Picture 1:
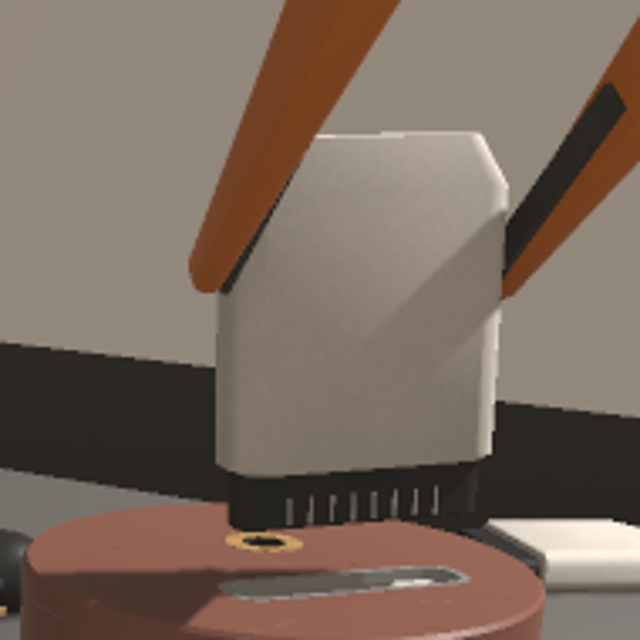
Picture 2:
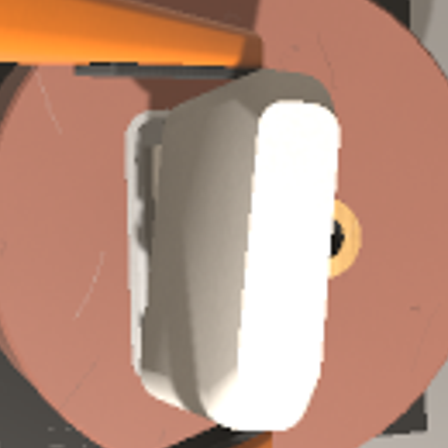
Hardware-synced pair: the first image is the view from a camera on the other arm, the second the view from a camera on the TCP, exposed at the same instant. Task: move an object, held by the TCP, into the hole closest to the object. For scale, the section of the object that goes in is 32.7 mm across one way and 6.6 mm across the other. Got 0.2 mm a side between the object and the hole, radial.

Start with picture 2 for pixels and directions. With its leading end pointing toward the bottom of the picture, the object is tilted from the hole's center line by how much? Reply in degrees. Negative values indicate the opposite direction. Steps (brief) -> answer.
Leading end at [179, 250]
30 mm back along its center line: [243, 248]
If it were straight, that would be at [243, 265]
The difference has a component of 16.4 px toward the top of the picture
At about 9.62 px/mm, that's 16.4 / 9.62 = 1.7 mm
Its tail end leans asin(1.7 / 30) = 3° that way, so its leading end points toward the bottom of the picture
Answer: 3
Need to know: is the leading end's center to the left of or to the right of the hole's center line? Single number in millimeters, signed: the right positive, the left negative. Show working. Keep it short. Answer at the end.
Leading end at [179, 250], hole at [164, 247]
Gap along the axis ≈ 8.6 mm
Pushed straight in, it lands at [164, 247]
Its miss has a component of 0.3 px to the right
Scale that way ≈ 7.65 px/mm
Offset = 0.3 / 7.65 = 0.0 mm
Answer: 0.0
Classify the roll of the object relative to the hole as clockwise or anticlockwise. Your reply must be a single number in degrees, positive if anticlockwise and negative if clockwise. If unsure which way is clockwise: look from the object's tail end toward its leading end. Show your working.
Across its leading end, its midline runs from [166, 385] to [192, 119]
Matched to the hole, that would run from [185, 384] to [173, 118]
So it's rolled about 8° clockwise
Answer: -8
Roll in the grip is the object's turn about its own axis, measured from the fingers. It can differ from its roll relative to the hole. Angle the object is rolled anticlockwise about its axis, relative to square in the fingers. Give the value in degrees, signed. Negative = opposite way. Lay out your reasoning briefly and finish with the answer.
Across its leading end, its midline runs from [166, 385] to [192, 119]
Square in the fingers, that would run from [185, 385] to [174, 118]
So it's rolled about 8° clockwise
Answer: -8
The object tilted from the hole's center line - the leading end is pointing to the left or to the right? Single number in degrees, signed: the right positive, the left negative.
0
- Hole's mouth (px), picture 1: [346, 582]
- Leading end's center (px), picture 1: [352, 517]
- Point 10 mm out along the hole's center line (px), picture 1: [353, 506]
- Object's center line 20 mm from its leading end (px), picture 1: [357, 359]
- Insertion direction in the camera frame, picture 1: [-0.04, 0.96, 0.28]
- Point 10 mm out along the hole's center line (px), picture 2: [182, 251]
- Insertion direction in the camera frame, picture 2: [-0.33, 0.06, 0.94]
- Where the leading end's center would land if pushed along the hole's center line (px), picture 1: [346, 582]
